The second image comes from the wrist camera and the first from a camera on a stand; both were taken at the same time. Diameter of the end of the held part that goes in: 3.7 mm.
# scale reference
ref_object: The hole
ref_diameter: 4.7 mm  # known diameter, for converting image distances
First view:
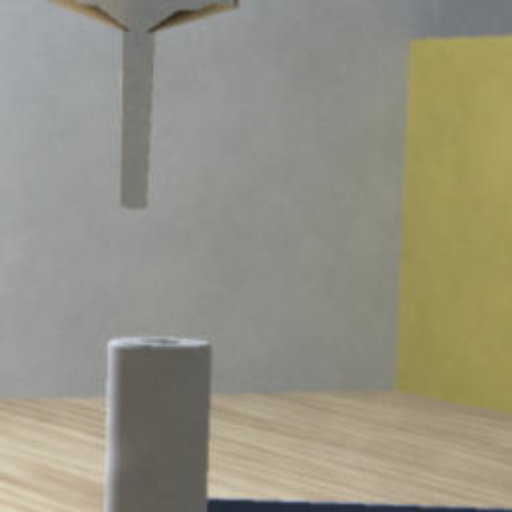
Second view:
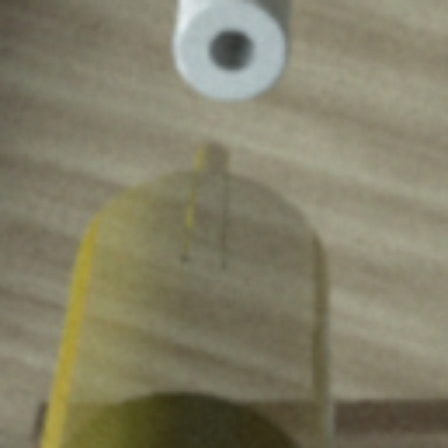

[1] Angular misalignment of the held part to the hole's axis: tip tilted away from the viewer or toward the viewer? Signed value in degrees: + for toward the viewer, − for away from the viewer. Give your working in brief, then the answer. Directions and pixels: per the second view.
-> If it were straight, the held part would be seen about 29° from end-on
It's seen about 29° from end-on
Its back end leans 29 - 29 = 0°
So: 0
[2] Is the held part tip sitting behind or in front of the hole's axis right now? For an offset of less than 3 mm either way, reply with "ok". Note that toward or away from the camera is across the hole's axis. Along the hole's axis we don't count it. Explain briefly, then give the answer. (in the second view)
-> The second view: tip at (213, 155), hole at (232, 50)
The first view: tip at (132, 207), hole at (160, 341)
Let g be the gap along the axis, d the offset away from the second view's camera, and s the offset to the right in the second view
s ≈ -0.8 mm
In the second view it looks 9.8 mm out along the axis: 0.44 g + 0.9 d = 9.8
In the first view it looks 14.5 mm out along the axis: 1.0 g - 0.05 d - 0.06 s = 14.5
Solving: g = 14.6 mm, d = 3.7 mm
So: Behind
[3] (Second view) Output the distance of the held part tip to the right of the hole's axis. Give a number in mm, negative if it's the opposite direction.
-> -0.8
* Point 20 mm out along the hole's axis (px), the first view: (165, 159)
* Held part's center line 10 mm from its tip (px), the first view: (135, 114)
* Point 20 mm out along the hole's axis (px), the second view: (222, 147)
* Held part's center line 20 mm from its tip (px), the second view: (203, 269)
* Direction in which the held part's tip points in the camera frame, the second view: [0.05, -0.51, 0.86]
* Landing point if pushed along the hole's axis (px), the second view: (220, 84)
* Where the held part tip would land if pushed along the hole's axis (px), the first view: (129, 341)
